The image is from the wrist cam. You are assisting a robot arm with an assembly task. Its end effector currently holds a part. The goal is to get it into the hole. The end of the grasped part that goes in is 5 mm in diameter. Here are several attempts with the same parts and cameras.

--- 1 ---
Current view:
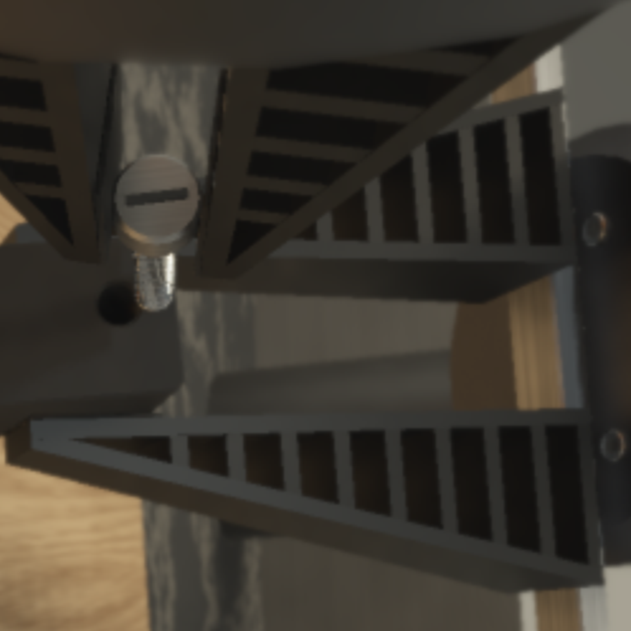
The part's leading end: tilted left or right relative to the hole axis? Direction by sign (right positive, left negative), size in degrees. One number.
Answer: 12
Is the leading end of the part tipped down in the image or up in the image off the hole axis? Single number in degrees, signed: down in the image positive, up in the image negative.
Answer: 2
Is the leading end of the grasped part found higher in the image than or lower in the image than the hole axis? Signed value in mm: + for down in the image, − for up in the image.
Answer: -1.5
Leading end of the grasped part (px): [153, 292]
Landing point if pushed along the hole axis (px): [152, 294]

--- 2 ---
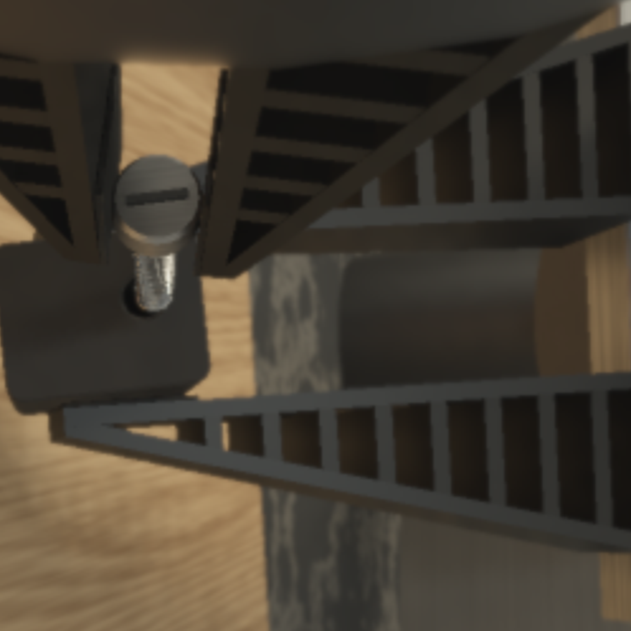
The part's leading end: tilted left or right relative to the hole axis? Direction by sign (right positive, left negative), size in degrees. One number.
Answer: 4
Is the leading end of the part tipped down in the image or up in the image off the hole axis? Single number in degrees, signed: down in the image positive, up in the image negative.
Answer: 9
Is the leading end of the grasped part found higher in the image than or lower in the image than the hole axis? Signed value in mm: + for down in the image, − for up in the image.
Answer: -0.2
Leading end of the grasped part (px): [153, 292]
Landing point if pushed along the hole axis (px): [152, 294]

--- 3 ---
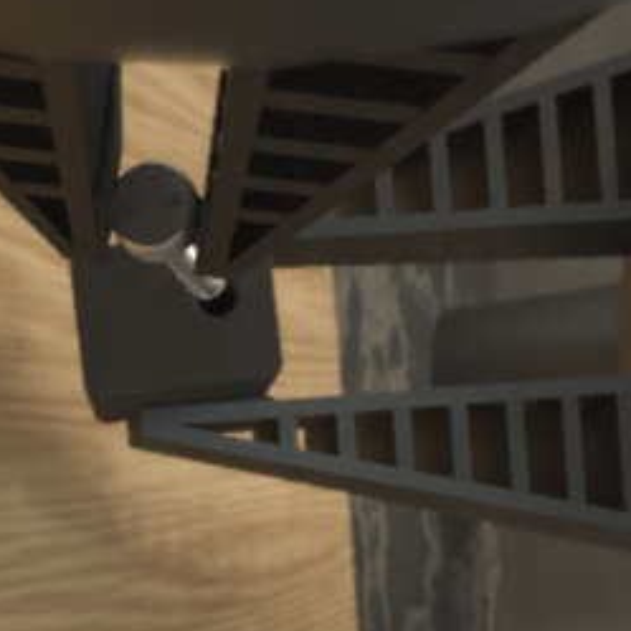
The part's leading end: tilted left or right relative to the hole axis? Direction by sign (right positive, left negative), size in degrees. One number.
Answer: 13
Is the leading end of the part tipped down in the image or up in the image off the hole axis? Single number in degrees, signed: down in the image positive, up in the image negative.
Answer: 1
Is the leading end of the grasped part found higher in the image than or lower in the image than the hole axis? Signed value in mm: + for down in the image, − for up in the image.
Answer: -0.4
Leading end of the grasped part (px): [206, 280]
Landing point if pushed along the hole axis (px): [203, 293]

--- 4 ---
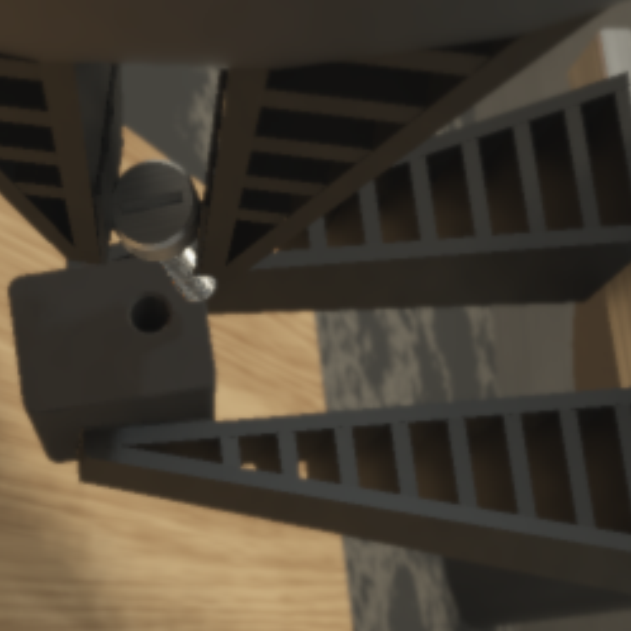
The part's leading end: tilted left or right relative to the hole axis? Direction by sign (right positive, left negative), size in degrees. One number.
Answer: 9
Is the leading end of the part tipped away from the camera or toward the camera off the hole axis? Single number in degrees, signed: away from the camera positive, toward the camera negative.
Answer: 7
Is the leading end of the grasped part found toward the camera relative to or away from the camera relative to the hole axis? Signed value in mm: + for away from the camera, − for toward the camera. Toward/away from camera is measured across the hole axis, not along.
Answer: -0.9
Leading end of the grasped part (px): [196, 283]
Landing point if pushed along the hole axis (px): [196, 316]

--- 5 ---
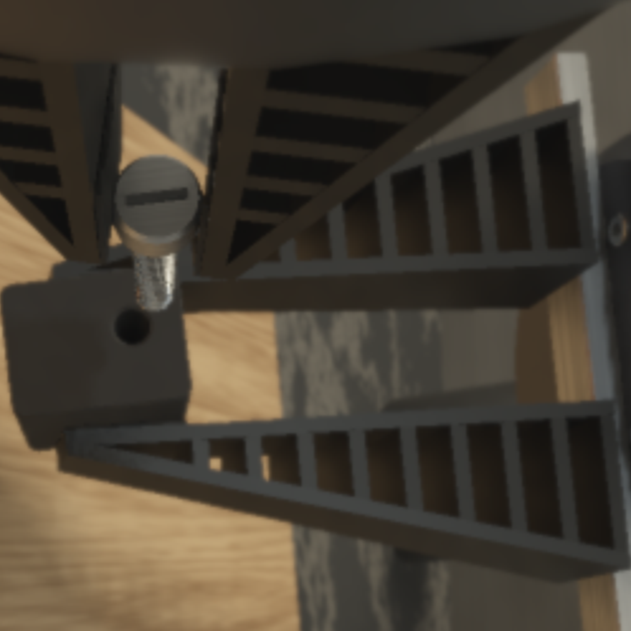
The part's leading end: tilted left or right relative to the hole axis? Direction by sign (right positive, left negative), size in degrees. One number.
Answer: 0
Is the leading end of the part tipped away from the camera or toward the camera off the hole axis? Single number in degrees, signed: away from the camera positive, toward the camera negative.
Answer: 0
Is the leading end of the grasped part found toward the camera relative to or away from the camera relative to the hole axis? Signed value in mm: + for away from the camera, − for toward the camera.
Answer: -2.6
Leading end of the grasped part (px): [153, 292]
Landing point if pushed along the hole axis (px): [150, 343]
